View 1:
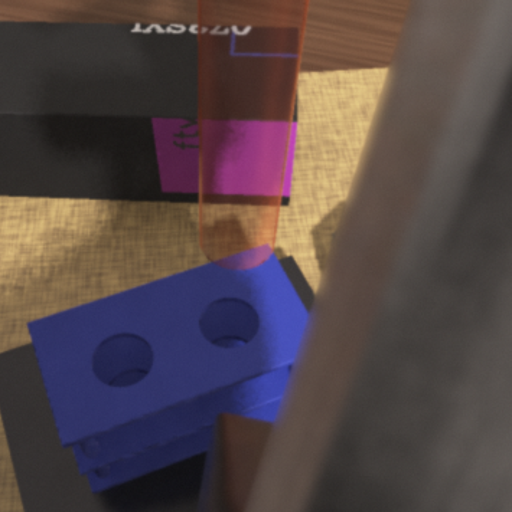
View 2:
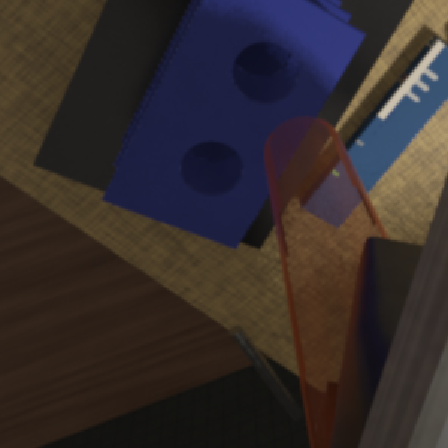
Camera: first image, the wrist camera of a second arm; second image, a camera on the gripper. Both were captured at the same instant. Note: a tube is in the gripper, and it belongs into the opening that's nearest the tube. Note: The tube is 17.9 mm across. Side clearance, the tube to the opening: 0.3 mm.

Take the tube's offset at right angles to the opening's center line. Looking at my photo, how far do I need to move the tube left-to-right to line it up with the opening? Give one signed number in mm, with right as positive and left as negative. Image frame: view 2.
-5.2 mm
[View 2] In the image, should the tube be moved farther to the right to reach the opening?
No
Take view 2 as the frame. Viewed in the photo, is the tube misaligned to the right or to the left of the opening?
Right
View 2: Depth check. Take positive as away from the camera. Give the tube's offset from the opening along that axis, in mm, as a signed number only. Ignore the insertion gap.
+4.6
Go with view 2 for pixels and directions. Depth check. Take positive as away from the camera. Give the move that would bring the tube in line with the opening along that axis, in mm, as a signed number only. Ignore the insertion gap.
-4.6
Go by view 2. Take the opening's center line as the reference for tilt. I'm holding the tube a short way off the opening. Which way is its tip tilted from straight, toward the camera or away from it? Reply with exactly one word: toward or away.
away
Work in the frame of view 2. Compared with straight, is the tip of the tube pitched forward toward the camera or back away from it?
The tip is pitched back away from the camera.
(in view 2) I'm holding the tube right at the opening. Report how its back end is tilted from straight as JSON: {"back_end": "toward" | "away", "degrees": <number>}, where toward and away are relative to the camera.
{"back_end": "toward", "degrees": 3}
